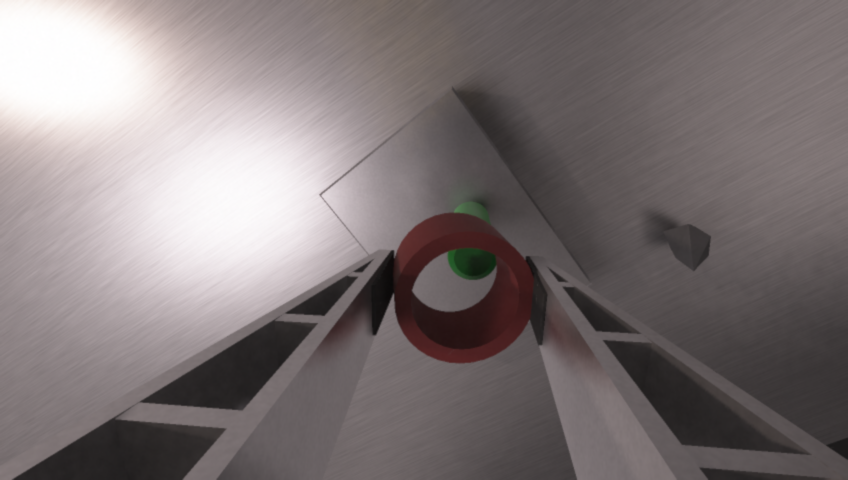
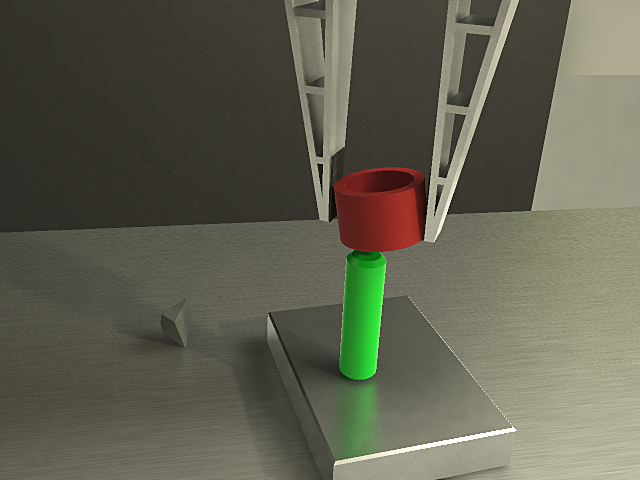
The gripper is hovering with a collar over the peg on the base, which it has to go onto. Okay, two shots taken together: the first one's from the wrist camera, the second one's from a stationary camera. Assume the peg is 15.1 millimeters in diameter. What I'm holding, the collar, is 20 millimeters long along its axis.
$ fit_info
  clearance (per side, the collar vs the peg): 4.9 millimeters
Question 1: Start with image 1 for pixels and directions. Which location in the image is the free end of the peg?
(472, 258)
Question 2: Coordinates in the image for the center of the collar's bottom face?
(452, 270)
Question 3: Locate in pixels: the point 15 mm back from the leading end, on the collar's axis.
(461, 291)
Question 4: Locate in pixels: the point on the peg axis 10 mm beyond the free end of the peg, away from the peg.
(473, 270)
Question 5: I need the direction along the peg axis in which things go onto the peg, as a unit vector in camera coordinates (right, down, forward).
[0.09, -0.27, 0.96]
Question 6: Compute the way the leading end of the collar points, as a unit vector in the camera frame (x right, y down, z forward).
[-0.08, -0.27, 0.96]
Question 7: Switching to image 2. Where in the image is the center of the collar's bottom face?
(383, 234)
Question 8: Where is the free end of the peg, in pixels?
(366, 254)
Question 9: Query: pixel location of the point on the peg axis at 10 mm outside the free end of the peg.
(368, 230)
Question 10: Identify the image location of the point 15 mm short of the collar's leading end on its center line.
(380, 195)
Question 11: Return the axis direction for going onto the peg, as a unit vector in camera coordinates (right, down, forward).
[-0.04, 0.90, 0.43]
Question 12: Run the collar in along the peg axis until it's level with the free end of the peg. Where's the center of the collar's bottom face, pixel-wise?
(381, 256)
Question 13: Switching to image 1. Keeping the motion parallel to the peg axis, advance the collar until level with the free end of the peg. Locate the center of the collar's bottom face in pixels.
(453, 259)
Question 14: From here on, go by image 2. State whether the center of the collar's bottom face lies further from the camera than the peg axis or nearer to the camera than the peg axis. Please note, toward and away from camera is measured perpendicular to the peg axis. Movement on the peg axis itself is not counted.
Nearer
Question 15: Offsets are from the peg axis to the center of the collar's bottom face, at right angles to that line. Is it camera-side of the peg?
Yes.
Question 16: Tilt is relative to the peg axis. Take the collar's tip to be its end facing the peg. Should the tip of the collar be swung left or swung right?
It should be swung left.
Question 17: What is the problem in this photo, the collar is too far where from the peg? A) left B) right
B
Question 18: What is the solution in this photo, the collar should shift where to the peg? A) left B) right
A
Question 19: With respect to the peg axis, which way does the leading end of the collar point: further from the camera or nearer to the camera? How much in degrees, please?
Nearer, 3°
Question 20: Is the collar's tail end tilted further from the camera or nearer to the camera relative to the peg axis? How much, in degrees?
Further, 3°
